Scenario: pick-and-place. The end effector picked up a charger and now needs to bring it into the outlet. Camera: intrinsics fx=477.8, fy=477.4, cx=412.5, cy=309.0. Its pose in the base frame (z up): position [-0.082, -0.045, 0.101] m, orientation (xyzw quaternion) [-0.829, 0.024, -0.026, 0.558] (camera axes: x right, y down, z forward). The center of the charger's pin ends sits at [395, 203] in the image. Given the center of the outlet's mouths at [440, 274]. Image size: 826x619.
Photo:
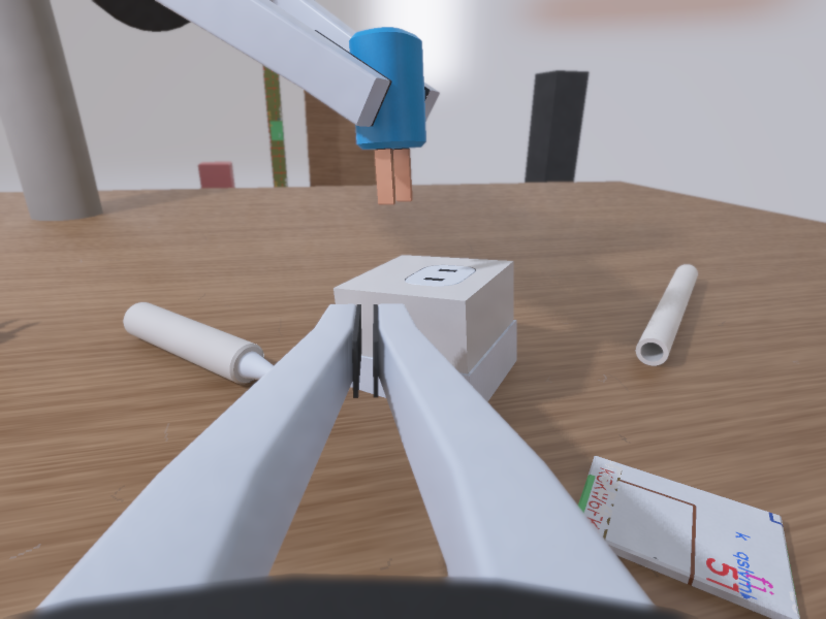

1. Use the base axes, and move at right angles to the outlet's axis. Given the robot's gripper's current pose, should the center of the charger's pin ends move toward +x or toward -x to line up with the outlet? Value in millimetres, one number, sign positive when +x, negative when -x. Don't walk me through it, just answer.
+15

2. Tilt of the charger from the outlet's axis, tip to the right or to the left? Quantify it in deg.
1° left

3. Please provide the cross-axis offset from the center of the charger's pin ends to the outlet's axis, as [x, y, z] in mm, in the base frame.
[15.3, 2.1, 1.1]

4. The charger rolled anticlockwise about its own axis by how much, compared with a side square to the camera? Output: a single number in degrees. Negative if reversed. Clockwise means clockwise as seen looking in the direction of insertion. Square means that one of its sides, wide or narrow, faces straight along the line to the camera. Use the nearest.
-30

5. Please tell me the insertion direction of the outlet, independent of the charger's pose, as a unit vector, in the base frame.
[0.08, -0.05, -1.00]

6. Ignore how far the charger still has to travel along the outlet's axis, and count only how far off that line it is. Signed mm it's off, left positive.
15 mm

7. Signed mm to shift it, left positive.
-15 mm

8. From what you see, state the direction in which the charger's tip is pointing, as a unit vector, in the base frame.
[0.06, -0.09, -0.99]

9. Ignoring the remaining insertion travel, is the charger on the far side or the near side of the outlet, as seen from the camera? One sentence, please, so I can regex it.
It is on the near side.

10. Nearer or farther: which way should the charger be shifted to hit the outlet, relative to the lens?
Farther
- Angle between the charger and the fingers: 56°
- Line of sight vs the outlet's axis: 74°
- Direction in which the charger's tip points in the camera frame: [0.05, 0.95, 0.30]
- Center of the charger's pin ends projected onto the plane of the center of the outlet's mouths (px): [402, 279]
